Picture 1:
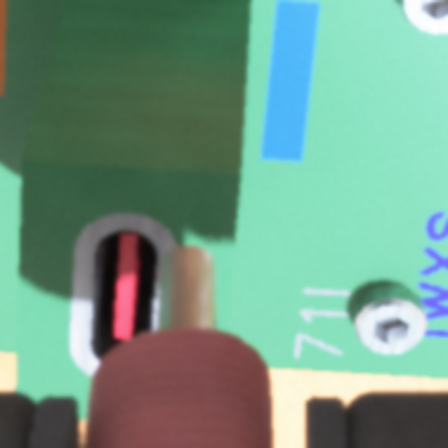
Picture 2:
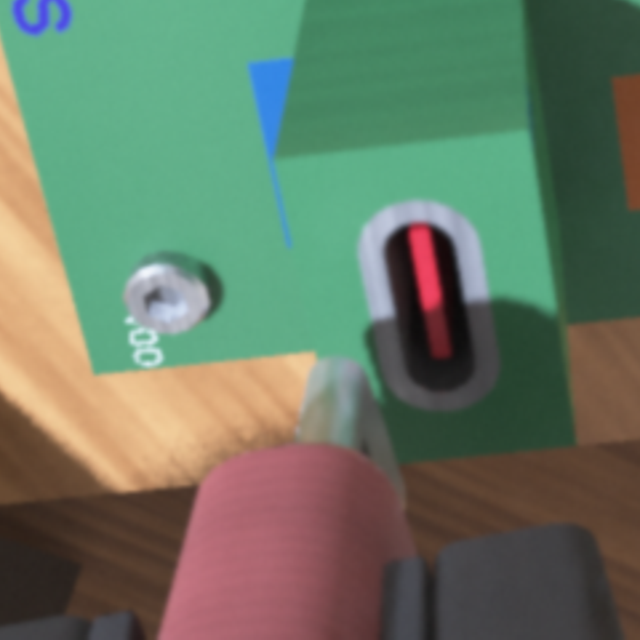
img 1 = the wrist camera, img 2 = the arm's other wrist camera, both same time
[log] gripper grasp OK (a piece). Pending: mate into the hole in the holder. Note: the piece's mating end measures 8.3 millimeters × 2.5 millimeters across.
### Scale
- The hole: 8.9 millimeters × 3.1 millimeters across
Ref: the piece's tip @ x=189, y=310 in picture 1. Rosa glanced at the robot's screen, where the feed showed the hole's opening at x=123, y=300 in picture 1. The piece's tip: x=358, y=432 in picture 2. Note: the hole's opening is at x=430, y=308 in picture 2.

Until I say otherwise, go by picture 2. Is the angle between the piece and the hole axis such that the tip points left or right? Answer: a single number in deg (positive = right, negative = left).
3

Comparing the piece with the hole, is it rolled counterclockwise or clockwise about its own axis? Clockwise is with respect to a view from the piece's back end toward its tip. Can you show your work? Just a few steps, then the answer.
Across its tip, its midline runs from x=328, y=436 to x=387, y=428
Matched to the hole, that would run from x=327, y=434 to x=388, y=430
So it's rolled about 6° counterclockwise
Answer: counterclockwise

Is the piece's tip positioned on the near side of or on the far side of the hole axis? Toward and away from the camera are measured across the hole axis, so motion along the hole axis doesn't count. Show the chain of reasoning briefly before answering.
Picture 2: tip at x=358, y=432, hole at x=430, y=308
Picture 1: tip at x=189, y=310, hole at x=123, y=300
Let g be the gap along the axis, d the offset away from picture 2's camera, and s the offset to the right in picture 2
s ≈ -2.6 mm
In picture 2 it looks 4.7 mm out along the axis: 0.66 g + 0.75 d + 0.02 s = 4.7
In picture 1 it looks 0.1 mm out along the axis: 0.73 g - 0.67 d - 0.09 s = 0.1
Solving: g = 3.1 mm, d = 3.6 mm
Answer: far side
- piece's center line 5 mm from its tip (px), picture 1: x=186, y=409
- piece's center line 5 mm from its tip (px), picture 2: x=341, y=540
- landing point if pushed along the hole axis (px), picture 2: x=363, y=373
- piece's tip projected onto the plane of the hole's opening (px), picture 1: x=194, y=257

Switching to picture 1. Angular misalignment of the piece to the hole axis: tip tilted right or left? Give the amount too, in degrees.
3 deg left

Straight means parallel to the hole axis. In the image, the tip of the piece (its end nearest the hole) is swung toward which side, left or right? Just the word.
left

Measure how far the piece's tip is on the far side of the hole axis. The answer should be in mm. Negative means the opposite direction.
-3.1
